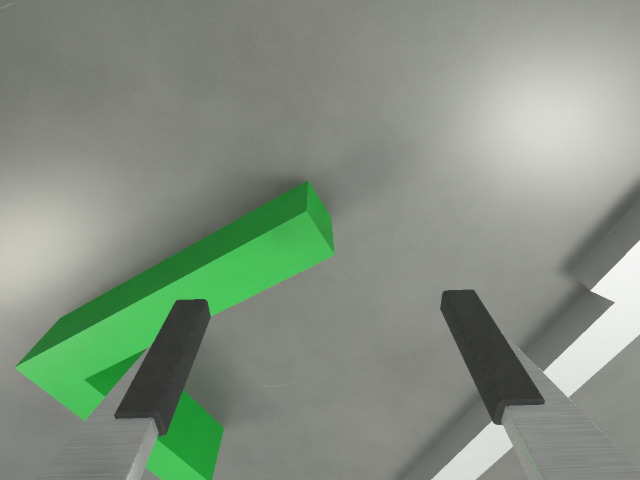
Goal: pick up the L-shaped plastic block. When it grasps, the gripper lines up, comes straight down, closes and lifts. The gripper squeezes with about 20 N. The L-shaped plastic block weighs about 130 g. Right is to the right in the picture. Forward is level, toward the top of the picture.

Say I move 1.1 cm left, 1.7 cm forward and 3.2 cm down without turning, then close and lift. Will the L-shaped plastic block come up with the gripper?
No

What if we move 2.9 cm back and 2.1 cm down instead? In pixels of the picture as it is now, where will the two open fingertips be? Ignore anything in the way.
(232, 334) and (414, 328)
